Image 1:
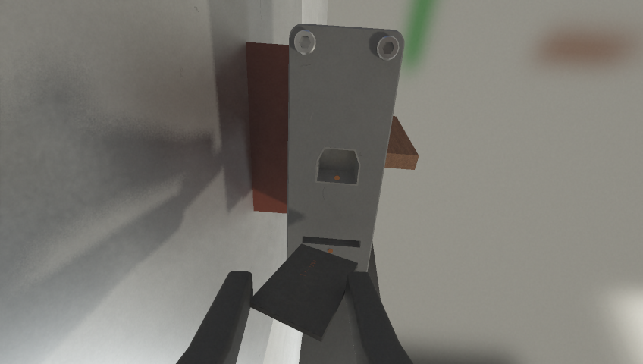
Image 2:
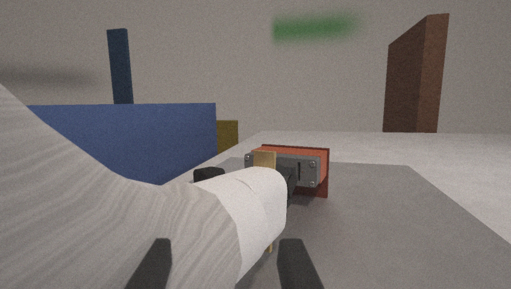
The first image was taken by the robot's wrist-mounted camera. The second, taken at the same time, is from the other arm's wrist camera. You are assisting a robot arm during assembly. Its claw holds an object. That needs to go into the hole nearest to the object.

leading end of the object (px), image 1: [328, 254]
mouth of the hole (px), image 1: [331, 241]
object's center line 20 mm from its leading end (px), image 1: [303, 290]
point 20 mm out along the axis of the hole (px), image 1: [330, 275]
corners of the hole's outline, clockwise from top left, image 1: [302, 236], [361, 240], [360, 247], [302, 242]
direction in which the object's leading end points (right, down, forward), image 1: [0.41, -0.32, 0.86]
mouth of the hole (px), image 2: [298, 171]
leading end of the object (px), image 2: [295, 174]
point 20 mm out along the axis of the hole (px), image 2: [294, 175]
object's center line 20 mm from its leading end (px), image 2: [291, 184]
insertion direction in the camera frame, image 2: [0.44, -0.15, 0.88]
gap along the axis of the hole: 11 mm
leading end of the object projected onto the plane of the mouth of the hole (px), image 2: [297, 172]
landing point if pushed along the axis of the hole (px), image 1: [329, 239]
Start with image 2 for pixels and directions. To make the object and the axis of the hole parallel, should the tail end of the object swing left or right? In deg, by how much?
left, 1°
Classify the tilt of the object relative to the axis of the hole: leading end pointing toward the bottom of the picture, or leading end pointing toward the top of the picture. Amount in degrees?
up, 22°
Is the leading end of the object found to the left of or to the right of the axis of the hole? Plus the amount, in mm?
left, 1 mm
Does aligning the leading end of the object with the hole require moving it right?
yes
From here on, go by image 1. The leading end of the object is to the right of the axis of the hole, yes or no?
no
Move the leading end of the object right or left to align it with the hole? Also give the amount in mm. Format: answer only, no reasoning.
right, 1 mm
